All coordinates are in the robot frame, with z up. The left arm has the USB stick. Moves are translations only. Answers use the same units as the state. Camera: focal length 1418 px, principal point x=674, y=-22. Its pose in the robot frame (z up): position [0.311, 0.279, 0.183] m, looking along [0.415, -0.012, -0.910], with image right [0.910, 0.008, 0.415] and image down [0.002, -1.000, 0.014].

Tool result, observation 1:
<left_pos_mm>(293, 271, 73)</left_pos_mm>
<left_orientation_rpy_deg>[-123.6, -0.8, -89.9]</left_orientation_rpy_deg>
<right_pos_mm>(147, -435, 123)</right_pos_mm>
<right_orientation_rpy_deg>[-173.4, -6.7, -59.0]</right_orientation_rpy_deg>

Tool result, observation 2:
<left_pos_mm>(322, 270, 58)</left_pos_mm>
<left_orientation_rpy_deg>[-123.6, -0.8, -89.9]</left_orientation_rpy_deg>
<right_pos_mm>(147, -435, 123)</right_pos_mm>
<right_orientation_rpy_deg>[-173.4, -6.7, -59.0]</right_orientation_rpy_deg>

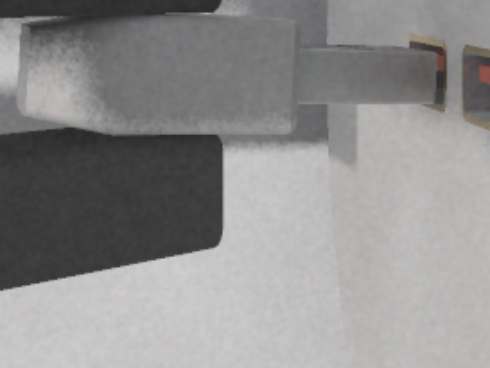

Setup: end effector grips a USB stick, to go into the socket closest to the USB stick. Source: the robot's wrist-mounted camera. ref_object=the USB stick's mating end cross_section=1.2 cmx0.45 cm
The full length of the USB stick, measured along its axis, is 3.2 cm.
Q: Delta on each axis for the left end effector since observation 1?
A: (29, -1, -15)
